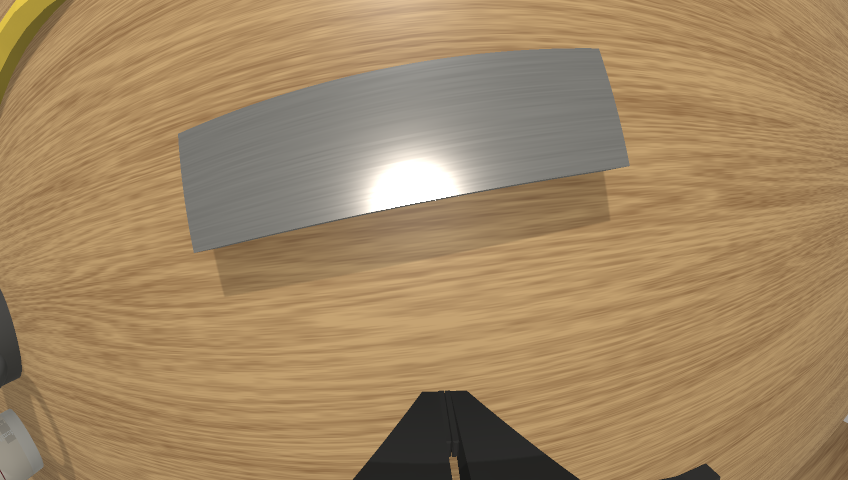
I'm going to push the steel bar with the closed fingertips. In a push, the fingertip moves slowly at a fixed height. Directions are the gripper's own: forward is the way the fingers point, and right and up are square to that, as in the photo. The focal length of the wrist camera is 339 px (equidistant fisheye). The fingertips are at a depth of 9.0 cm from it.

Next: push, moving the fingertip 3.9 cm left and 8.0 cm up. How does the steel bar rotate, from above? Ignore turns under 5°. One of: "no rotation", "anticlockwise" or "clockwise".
clockwise
